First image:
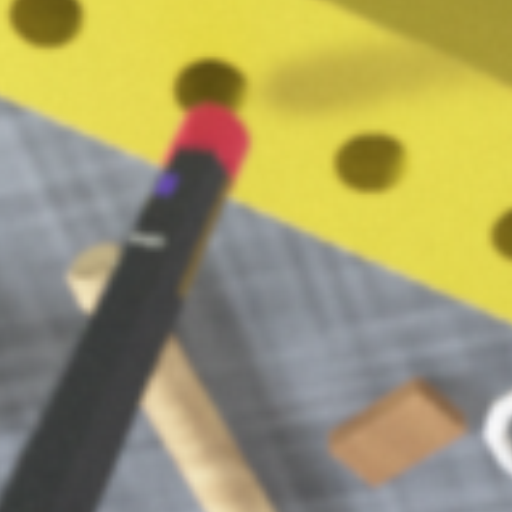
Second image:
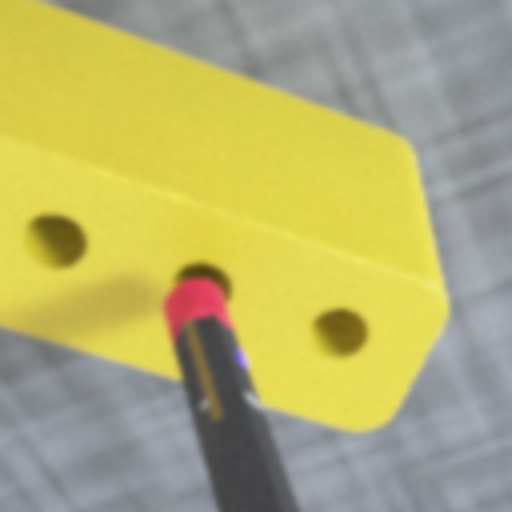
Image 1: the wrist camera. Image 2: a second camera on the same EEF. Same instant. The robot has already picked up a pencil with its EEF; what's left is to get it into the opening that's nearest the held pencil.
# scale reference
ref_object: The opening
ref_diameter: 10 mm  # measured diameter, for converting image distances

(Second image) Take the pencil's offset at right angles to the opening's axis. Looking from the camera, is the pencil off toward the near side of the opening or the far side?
Near side
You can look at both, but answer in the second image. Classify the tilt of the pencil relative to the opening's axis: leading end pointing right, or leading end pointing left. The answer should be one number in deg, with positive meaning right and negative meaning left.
-13
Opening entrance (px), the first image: (210, 90)
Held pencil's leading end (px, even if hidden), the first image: (216, 132)
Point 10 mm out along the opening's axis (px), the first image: (210, 134)
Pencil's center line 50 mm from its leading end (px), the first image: (95, 397)
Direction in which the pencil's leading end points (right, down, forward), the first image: [0.37, -0.46, 0.81]
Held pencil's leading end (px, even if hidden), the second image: (191, 301)
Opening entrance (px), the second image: (201, 289)
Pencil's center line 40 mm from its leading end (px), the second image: (246, 471)
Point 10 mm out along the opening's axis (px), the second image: (197, 324)
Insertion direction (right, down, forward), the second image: [-0.06, -0.51, 0.86]
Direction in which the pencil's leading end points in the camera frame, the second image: [-0.29, -0.49, 0.82]
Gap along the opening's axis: 7 mm
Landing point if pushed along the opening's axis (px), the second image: (194, 278)
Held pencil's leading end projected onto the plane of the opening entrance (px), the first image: (217, 103)
